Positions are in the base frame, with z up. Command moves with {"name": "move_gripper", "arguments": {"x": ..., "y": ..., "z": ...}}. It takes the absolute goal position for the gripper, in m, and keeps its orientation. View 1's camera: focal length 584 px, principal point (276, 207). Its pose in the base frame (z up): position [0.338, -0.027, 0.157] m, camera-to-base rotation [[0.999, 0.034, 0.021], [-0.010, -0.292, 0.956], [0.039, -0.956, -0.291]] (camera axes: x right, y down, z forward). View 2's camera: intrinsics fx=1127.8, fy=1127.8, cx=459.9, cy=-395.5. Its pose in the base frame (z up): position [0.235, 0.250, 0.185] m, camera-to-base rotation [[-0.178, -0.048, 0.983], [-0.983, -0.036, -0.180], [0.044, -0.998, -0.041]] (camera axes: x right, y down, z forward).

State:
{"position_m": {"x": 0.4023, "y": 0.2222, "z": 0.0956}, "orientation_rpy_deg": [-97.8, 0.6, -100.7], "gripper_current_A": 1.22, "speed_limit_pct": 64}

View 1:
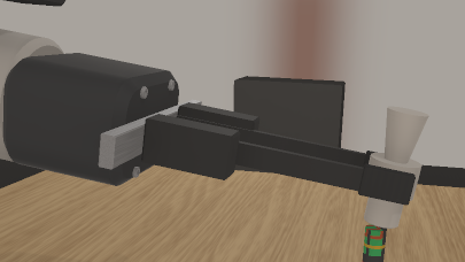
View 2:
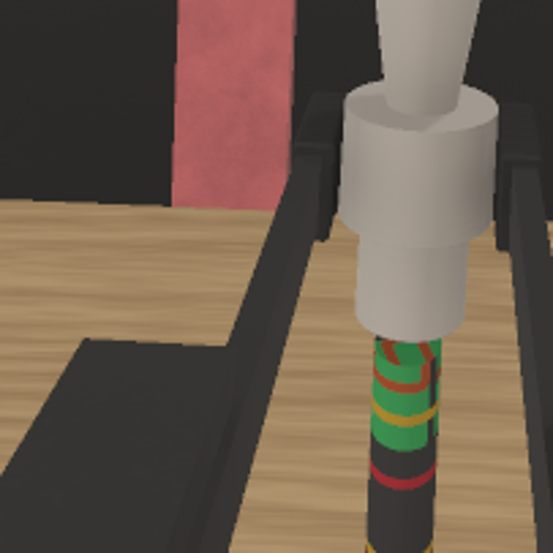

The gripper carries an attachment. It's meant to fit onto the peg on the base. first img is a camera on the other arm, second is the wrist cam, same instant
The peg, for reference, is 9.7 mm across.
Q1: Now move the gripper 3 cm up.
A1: {"name": "move_gripper", "arguments": {"x": 0.4023, "y": 0.2222, "z": 0.1256}}
